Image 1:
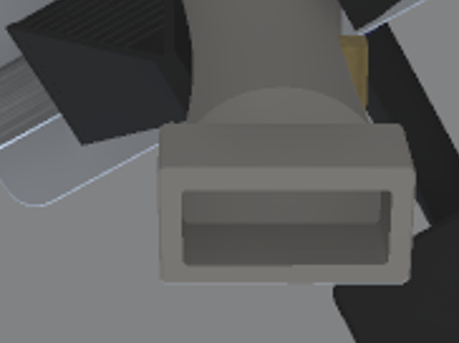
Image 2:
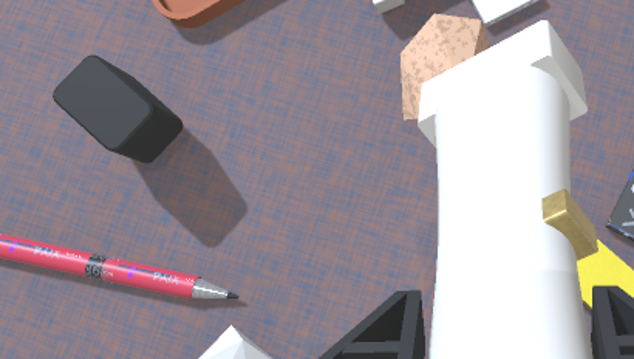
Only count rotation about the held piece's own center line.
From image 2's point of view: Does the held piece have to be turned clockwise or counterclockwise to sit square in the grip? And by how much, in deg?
Clockwise, 30.3°
